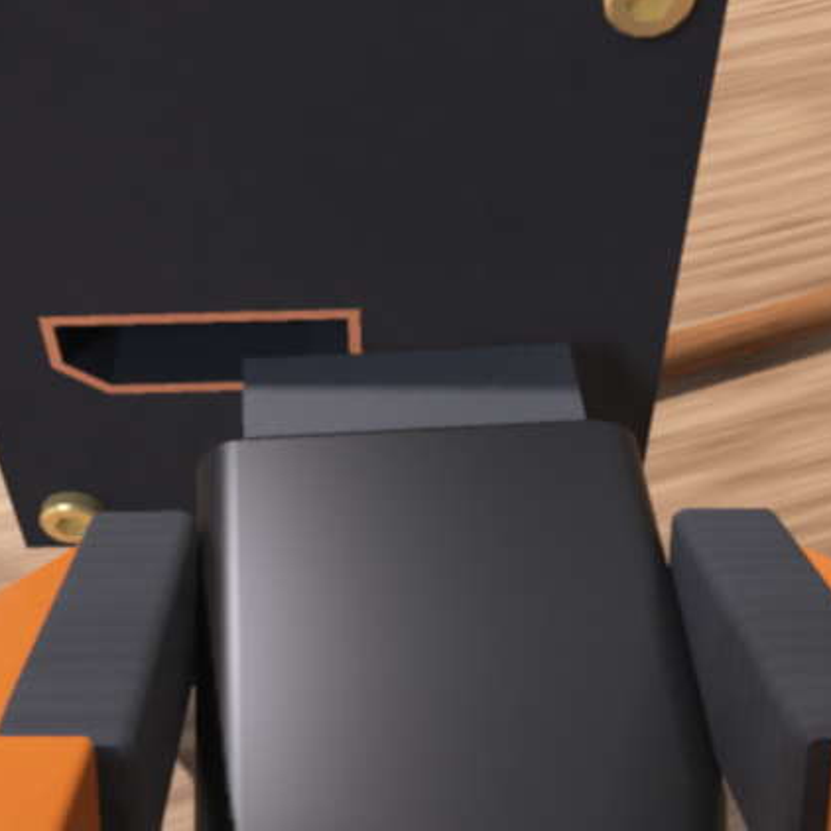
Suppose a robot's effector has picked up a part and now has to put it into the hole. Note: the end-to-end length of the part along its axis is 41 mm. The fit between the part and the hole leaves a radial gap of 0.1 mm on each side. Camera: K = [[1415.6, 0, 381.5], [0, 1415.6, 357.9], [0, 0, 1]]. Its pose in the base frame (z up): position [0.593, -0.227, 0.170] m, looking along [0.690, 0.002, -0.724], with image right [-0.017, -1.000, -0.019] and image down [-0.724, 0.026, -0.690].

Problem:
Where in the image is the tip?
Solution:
(405, 381)
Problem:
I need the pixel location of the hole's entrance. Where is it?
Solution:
(205, 352)
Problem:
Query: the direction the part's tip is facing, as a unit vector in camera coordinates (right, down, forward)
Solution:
[-0.08, -0.73, 0.68]
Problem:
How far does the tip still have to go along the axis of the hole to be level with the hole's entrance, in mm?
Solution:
9.7 mm
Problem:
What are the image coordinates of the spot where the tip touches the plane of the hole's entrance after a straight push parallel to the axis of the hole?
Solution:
(401, 289)
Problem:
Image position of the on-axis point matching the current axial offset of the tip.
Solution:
(196, 444)
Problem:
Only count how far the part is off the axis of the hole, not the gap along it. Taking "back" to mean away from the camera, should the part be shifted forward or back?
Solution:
back
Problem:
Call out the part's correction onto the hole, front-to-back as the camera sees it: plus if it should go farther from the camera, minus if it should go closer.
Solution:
+7.8 mm
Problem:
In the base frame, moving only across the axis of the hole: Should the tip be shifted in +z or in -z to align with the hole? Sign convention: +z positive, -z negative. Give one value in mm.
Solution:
-6.5
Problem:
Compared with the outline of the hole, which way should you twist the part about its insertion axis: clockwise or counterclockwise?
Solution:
Twist it counterclockwise.
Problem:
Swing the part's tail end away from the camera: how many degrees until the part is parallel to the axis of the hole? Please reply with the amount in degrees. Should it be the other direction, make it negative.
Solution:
-0.8
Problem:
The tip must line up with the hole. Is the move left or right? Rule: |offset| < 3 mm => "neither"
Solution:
left
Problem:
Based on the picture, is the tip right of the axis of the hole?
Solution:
yes
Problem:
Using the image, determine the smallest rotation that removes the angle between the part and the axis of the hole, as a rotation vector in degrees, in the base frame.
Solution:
[0, 1, -3]
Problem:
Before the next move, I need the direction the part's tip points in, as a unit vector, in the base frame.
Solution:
[1.00, 0.06, 0.02]
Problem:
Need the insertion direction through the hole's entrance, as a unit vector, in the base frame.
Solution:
[1.00, 0.00, 0.00]
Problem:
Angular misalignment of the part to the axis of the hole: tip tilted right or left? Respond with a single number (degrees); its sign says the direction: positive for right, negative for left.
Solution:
-3.5
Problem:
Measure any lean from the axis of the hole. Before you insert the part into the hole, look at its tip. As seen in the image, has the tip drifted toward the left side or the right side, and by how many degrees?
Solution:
The left side, 3.5 degrees
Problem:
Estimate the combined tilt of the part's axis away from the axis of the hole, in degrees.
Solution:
3.6°
